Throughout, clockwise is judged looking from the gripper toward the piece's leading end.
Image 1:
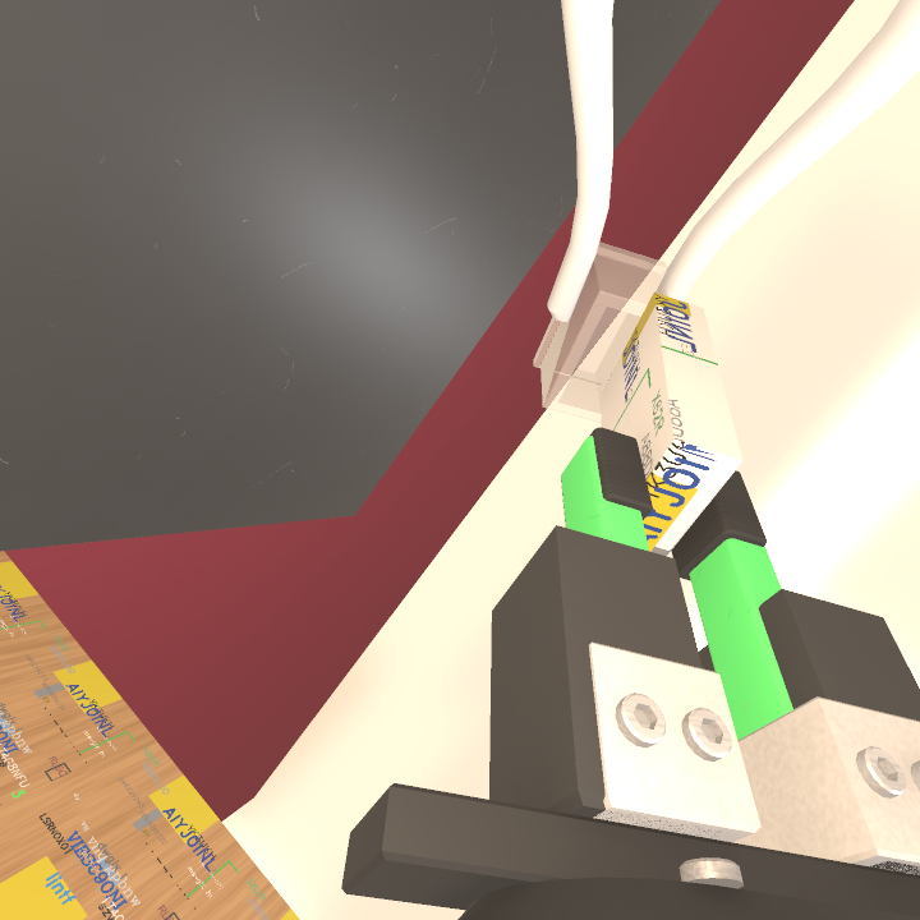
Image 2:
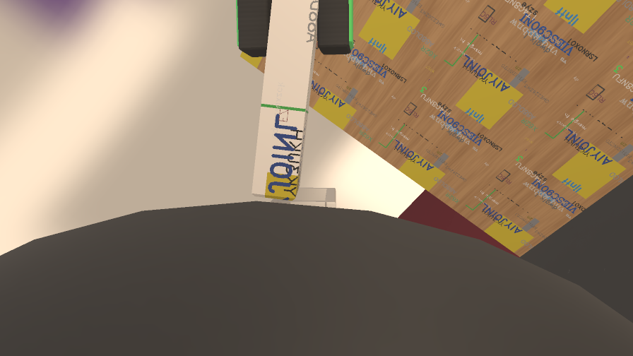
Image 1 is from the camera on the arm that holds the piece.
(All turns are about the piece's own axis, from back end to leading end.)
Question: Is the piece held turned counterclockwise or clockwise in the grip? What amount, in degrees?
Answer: Counterclockwise, 6 deg
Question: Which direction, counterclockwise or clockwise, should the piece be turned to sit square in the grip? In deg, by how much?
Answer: Clockwise, 6 deg
